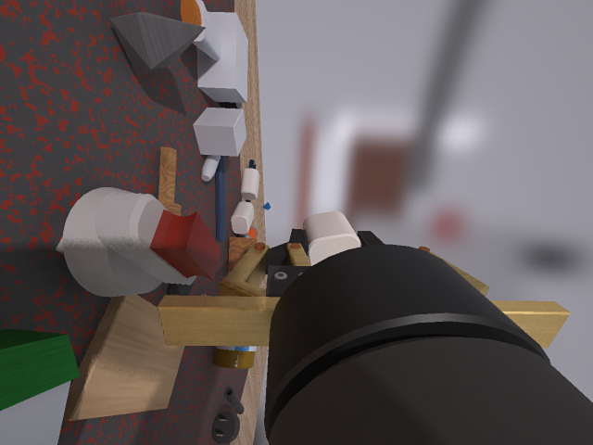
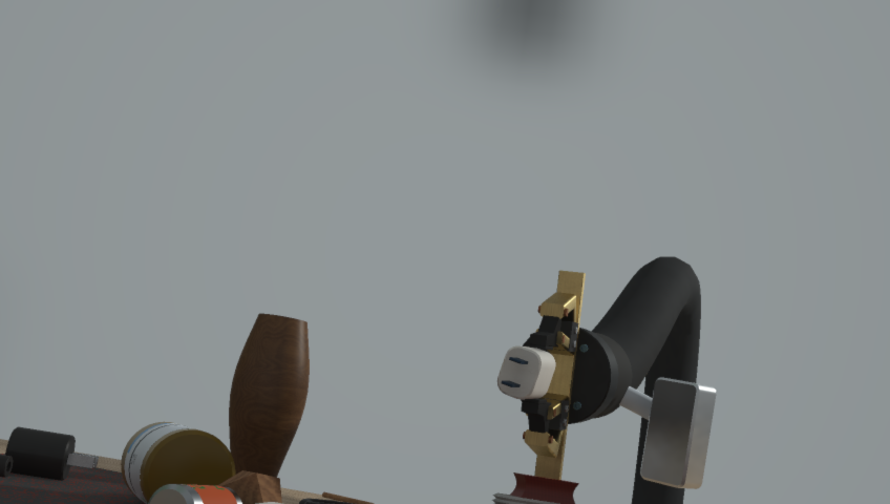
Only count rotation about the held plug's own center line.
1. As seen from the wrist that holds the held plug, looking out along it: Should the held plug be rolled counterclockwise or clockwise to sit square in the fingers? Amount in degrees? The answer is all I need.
12 degrees clockwise
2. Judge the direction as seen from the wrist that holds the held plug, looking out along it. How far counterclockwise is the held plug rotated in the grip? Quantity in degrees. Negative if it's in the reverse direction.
12
